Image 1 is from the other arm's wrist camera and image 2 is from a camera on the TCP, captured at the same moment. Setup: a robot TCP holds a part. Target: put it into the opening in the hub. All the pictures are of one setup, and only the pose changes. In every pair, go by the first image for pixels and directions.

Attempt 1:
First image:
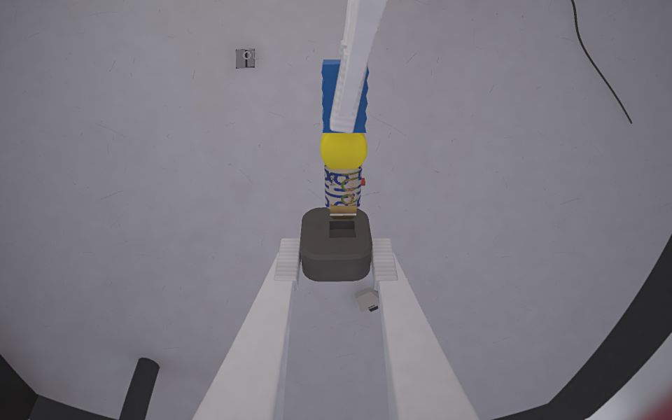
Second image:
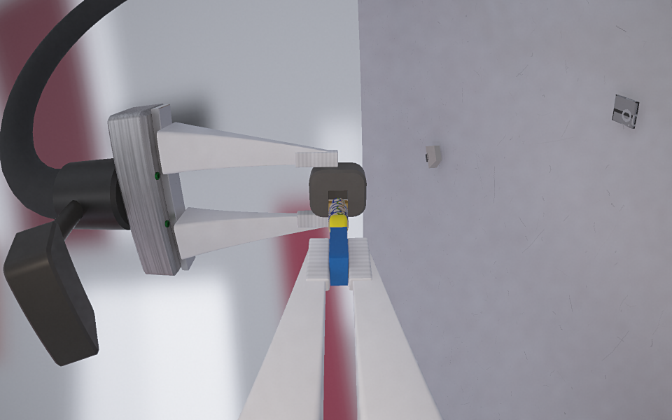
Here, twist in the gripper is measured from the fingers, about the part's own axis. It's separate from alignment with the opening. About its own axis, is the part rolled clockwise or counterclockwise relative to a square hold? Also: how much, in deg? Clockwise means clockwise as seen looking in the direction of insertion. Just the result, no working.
0 degrees

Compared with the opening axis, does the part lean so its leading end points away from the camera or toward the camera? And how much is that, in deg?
0 degrees
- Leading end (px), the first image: (342, 213)
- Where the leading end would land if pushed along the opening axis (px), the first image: (342, 228)
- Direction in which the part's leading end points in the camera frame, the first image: [0.00, 0.79, 0.62]

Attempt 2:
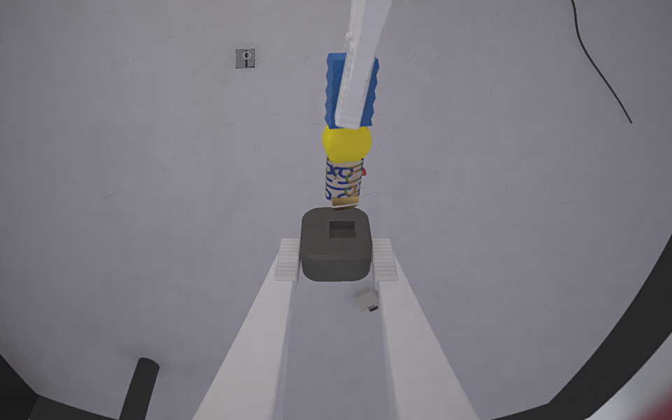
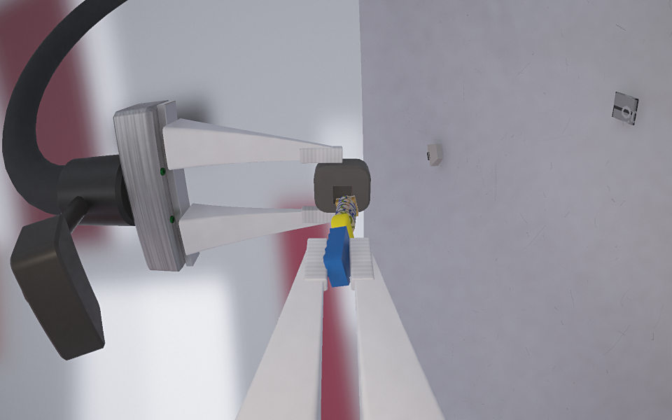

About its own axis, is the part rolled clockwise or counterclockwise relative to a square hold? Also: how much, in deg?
13 degrees counterclockwise

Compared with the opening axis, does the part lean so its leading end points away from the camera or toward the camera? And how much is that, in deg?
6 degrees away
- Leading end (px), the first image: (341, 203)
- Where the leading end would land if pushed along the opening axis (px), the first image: (341, 224)
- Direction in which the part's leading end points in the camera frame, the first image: [-0.05, 0.72, 0.70]

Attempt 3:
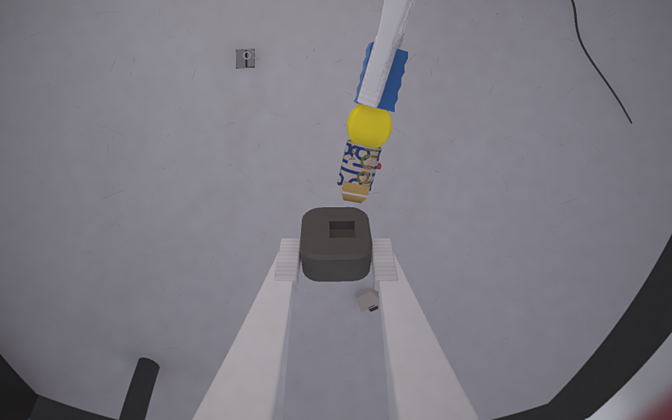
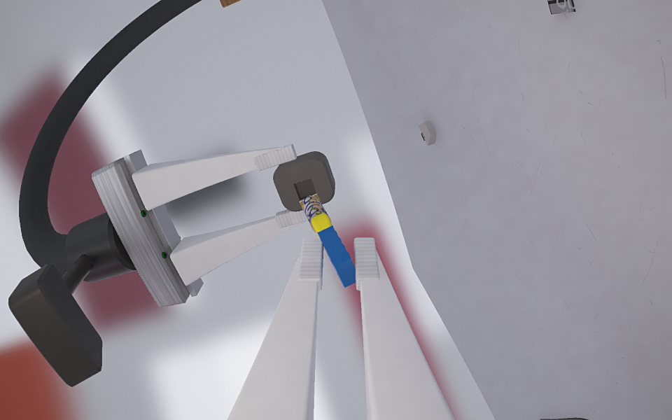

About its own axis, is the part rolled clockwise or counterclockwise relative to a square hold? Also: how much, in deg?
18 degrees counterclockwise

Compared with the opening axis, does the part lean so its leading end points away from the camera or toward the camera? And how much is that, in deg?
17 degrees toward
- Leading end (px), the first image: (351, 198)
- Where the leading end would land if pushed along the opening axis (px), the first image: (350, 224)
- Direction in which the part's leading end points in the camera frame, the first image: [-0.22, 0.91, 0.36]

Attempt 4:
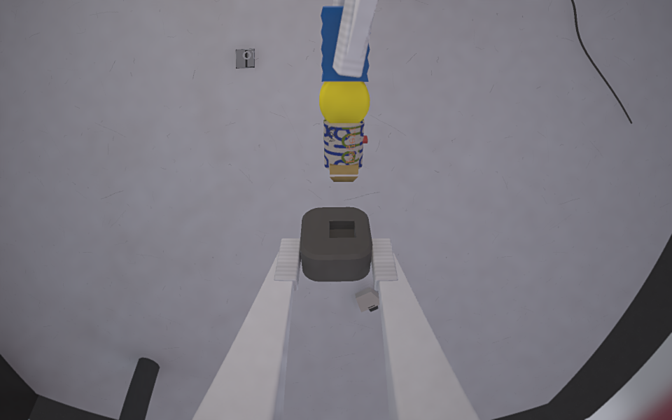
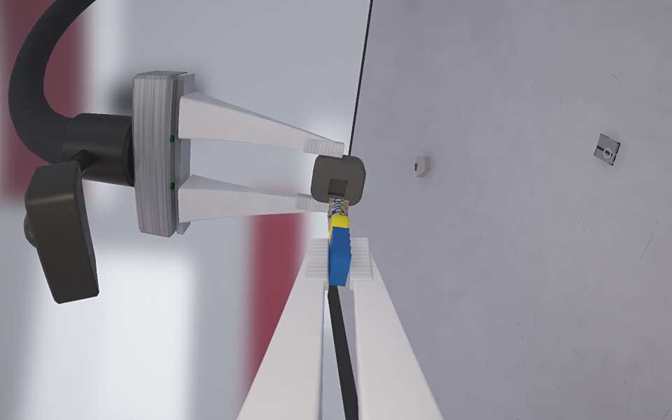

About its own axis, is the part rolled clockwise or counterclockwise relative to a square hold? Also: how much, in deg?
10 degrees clockwise

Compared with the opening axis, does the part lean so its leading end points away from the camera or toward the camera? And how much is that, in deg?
0 degrees
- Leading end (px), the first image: (343, 176)
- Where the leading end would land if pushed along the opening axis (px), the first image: (342, 228)
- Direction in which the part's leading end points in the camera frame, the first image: [0.00, 0.79, 0.62]

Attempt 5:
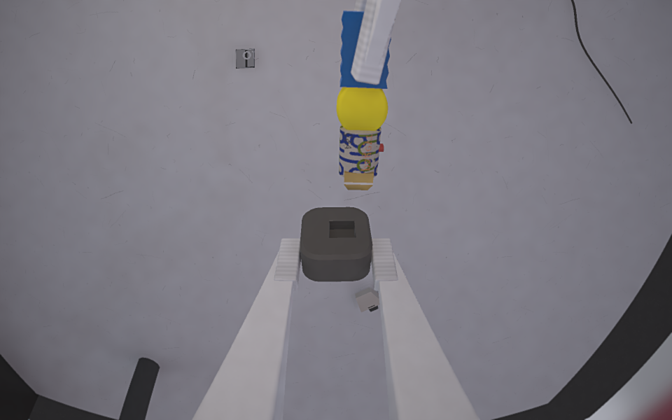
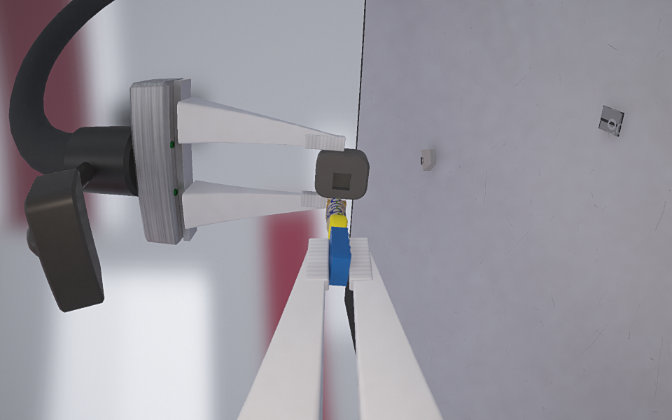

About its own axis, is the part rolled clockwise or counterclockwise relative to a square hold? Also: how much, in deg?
7 degrees clockwise

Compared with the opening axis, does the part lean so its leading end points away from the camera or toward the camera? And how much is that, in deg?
2 degrees toward
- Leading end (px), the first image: (357, 184)
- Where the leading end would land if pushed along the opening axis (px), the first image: (354, 233)
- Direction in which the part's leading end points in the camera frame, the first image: [-0.02, 0.80, 0.59]

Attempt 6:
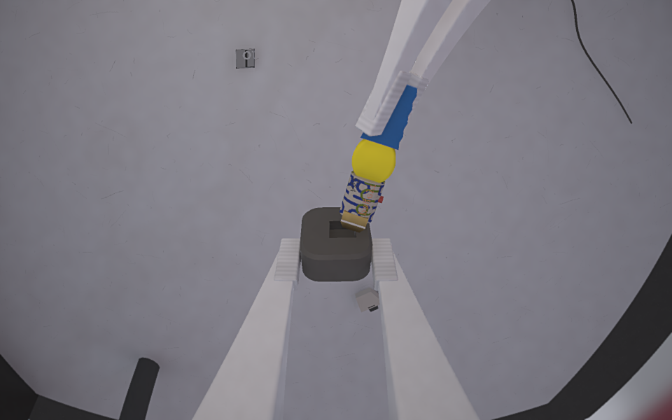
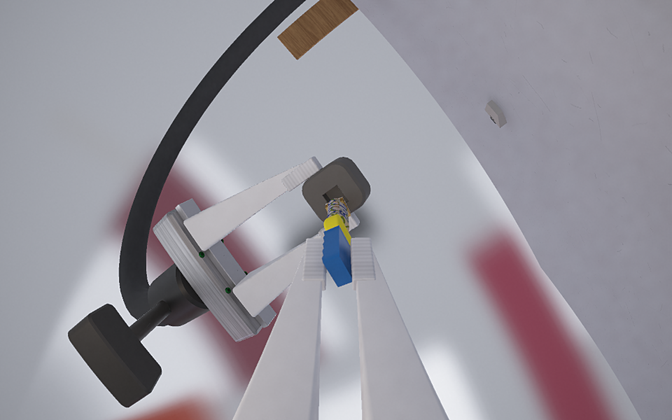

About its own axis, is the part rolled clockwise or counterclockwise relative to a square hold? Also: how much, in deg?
25 degrees counterclockwise

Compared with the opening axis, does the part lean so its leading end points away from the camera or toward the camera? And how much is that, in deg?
11 degrees toward
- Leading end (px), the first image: (352, 226)
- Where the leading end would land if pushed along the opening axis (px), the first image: (352, 229)
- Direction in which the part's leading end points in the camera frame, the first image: [-0.26, 0.86, 0.45]
